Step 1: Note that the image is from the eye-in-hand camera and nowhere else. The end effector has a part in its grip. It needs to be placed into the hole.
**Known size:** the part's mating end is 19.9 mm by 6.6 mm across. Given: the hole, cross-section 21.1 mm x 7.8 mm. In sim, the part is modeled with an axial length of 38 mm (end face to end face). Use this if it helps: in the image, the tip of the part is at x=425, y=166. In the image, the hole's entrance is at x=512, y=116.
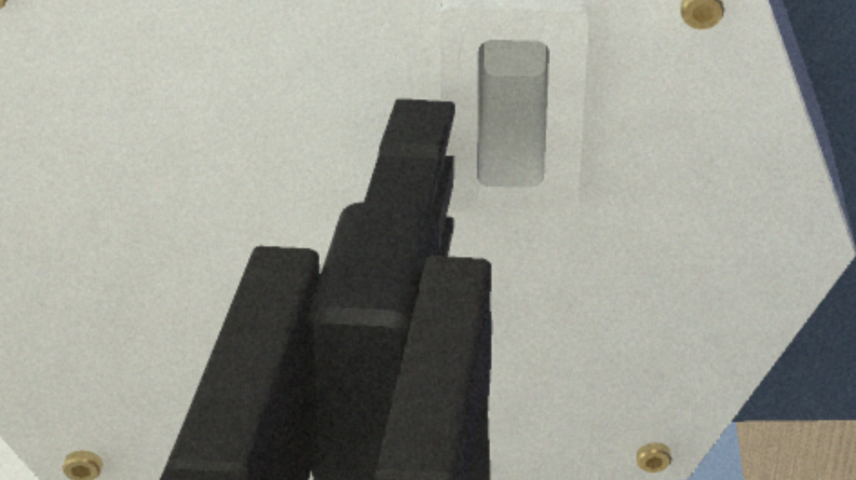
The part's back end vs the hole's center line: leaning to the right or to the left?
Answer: Left
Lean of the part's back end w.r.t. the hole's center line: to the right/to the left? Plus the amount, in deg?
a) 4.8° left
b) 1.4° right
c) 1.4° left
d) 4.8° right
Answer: a
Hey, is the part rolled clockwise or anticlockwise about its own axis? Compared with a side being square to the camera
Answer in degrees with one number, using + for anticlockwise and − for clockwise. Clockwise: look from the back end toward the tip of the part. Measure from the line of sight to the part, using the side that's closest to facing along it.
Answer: 11.9
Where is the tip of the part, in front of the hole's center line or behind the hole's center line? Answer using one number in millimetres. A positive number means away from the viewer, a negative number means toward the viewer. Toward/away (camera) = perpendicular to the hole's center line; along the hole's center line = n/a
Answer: 6.3
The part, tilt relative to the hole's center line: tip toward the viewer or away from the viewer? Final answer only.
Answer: Away
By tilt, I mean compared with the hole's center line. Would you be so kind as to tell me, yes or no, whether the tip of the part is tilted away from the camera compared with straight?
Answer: Yes
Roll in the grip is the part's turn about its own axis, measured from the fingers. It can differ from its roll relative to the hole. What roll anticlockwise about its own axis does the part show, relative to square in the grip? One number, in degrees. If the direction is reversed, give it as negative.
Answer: 0.0
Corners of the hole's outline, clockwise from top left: x=478, y=39, x=549, y=41, x=543, y=187, x=477, y=186
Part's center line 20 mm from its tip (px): x=394, y=282
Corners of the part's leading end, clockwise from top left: x=395, y=98, x=454, y=101, x=454, y=230, x=397, y=227
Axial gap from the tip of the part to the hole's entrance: 2.0 mm
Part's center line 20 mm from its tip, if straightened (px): x=411, y=294
